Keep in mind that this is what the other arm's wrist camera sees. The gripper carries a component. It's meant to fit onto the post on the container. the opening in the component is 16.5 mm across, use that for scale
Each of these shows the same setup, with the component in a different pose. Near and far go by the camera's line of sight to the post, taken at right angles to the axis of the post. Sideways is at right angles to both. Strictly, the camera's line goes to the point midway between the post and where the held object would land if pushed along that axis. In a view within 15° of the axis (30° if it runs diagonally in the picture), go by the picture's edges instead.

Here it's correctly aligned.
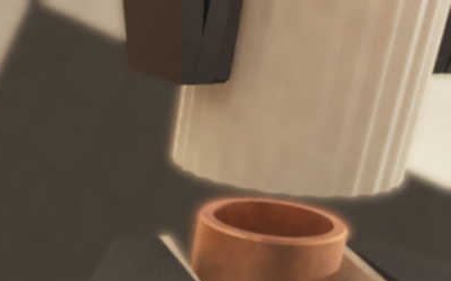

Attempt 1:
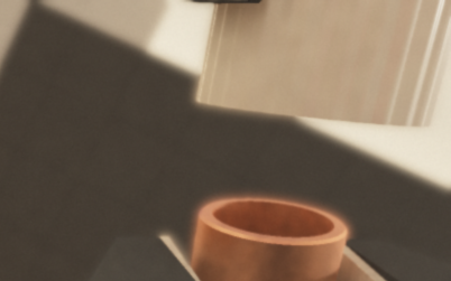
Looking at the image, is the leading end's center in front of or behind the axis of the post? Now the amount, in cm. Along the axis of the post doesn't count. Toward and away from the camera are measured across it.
0.15 cm behind
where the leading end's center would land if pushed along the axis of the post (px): (286, 215)

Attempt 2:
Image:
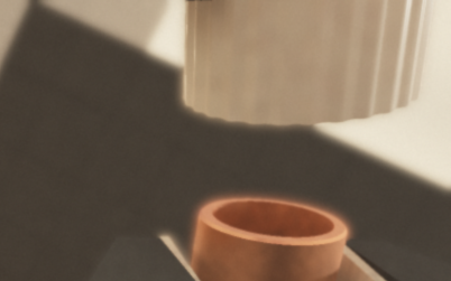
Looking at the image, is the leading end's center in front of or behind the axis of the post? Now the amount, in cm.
0.19 cm behind
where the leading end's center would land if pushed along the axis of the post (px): (272, 212)

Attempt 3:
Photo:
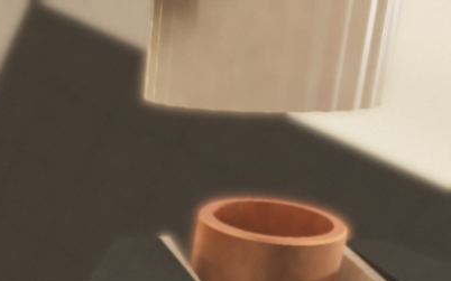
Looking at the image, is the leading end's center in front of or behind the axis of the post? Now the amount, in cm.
0.22 cm in front
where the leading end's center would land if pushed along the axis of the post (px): (236, 220)

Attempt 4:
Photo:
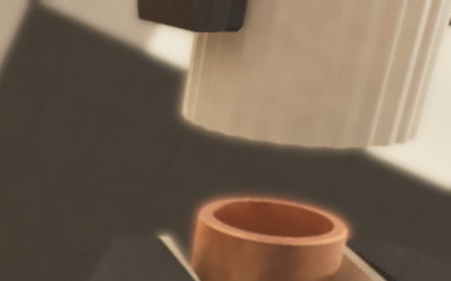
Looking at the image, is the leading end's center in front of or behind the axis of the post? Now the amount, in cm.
0.04 cm behind
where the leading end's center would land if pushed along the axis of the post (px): (275, 217)
